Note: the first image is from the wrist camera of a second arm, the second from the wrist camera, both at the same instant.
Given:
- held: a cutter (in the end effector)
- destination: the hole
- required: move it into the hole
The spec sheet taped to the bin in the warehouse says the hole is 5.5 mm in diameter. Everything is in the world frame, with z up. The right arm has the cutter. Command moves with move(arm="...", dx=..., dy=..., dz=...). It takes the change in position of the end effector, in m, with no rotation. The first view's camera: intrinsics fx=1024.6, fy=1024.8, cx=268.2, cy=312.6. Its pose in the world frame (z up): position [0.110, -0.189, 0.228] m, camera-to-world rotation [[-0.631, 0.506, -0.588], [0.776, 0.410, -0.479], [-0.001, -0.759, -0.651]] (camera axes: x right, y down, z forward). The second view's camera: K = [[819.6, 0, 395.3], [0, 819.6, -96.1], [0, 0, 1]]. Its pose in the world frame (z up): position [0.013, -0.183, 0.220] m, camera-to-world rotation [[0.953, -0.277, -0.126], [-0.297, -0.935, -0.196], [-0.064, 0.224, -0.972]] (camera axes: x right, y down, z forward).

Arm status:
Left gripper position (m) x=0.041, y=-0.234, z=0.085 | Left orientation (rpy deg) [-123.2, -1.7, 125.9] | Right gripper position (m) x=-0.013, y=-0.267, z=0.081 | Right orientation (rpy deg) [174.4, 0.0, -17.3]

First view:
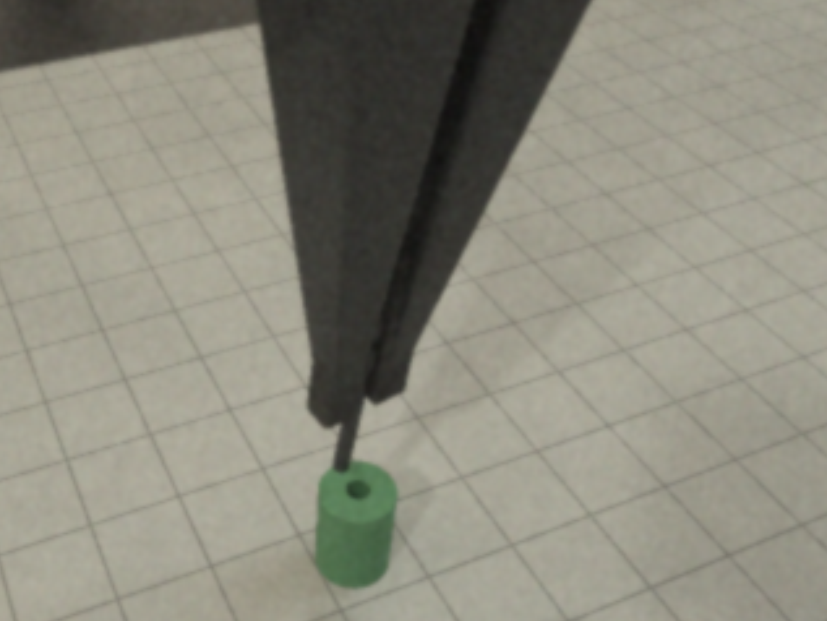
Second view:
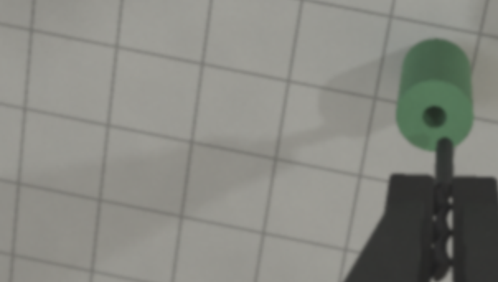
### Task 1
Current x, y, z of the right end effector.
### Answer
x=-0.013, y=-0.267, z=0.081
